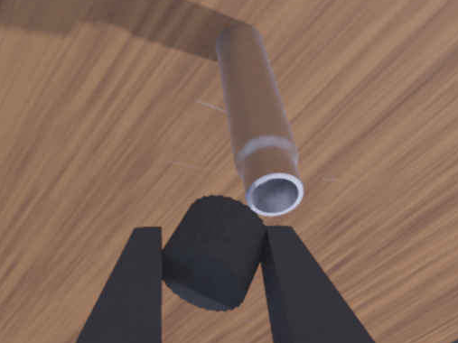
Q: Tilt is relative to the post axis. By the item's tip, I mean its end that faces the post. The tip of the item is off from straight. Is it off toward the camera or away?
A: away
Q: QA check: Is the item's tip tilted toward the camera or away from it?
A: The tip is tilted 5° away from the camera.
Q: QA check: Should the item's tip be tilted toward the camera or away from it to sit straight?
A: The tip should be tilted 5° toward the camera.
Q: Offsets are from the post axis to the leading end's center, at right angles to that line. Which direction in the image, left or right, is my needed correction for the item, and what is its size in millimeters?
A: Right, 14 mm
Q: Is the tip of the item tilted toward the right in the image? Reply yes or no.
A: yes
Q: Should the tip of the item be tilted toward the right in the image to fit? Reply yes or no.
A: no
